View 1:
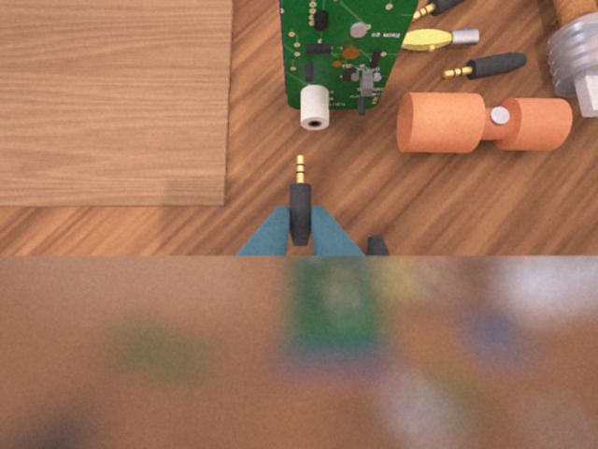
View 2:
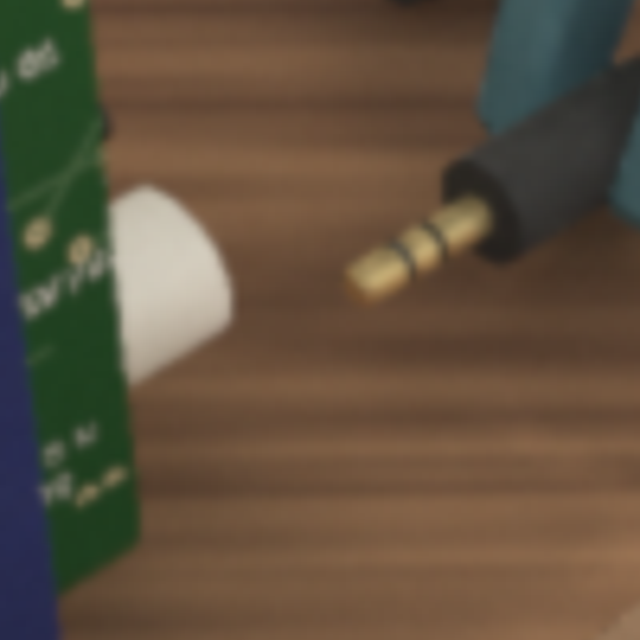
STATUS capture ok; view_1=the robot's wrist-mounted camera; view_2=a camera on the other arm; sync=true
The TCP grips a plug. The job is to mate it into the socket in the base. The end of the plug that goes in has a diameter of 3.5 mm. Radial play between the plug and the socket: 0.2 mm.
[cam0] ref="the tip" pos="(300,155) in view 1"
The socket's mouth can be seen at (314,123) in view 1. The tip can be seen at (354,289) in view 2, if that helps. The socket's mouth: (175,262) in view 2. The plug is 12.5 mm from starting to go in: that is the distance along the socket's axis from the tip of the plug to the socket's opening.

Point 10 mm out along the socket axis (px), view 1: (315,145)
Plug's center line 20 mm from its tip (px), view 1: (300,198)
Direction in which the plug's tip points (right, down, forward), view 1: [0.00, -0.98, 0.20]
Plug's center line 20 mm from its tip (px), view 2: (533,180)
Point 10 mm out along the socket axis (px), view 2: (272,204)
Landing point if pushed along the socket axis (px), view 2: (236,363)
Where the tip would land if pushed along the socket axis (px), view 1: (300,130)
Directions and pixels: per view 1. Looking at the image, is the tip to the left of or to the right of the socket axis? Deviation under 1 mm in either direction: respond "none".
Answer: Left
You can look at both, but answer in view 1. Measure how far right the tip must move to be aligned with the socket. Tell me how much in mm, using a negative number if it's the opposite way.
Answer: 7
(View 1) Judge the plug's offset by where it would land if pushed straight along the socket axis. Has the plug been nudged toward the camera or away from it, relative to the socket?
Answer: Away from it
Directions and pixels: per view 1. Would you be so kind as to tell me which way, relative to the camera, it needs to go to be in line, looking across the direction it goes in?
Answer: Toward the camera
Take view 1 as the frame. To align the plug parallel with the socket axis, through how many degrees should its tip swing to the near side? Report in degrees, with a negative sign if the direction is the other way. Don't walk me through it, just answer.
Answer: -0.7
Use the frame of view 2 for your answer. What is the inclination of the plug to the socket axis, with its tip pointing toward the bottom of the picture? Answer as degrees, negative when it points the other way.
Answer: -0.5
